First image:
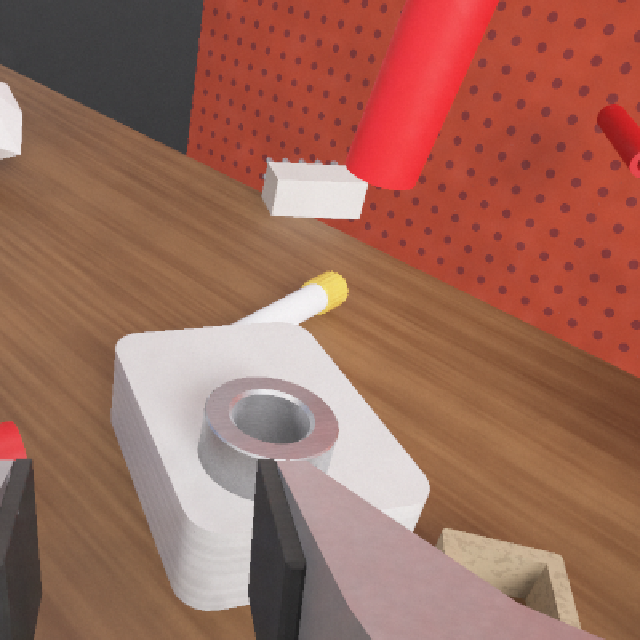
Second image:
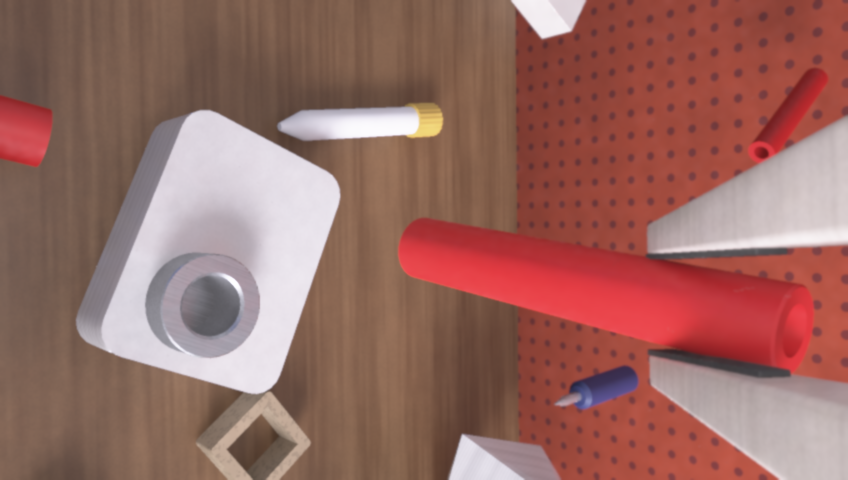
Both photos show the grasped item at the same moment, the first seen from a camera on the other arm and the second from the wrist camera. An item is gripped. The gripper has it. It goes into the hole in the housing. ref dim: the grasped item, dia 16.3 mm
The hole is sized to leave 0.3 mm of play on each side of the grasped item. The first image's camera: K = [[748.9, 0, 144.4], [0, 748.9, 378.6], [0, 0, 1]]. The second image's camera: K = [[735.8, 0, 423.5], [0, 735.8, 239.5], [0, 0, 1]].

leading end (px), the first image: (379, 172)
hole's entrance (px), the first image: (271, 415)
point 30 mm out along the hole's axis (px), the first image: (299, 292)
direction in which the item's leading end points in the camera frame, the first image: [-0.18, 0.74, 0.64]
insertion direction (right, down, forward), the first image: [-0.08, 0.81, 0.59]
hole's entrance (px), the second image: (213, 306)
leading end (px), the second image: (421, 247)
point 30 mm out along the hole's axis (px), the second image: (264, 316)
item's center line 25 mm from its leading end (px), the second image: (489, 262)
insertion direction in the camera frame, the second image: [-0.64, -0.01, 0.77]
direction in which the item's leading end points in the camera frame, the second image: [-0.66, -0.14, 0.74]
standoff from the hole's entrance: 41.2 mm
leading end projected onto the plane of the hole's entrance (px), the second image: (337, 244)
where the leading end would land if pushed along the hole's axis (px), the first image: (337, 328)
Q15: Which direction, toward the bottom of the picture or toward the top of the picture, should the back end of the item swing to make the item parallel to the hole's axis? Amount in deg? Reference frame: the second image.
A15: 7° up
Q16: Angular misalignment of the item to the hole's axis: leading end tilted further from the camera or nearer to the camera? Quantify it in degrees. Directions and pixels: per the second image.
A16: 3° nearer
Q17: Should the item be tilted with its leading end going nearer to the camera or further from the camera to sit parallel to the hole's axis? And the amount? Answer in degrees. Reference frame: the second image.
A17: 3° further
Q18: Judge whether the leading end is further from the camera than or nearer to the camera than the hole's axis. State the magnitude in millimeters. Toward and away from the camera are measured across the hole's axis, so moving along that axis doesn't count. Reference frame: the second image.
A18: 38.2 mm further
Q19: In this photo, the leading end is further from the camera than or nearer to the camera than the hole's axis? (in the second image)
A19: further
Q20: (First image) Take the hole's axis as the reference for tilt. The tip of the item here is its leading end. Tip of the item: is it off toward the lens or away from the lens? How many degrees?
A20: Away from the lens, 3°
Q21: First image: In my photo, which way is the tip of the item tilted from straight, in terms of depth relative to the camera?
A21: Away from the camera
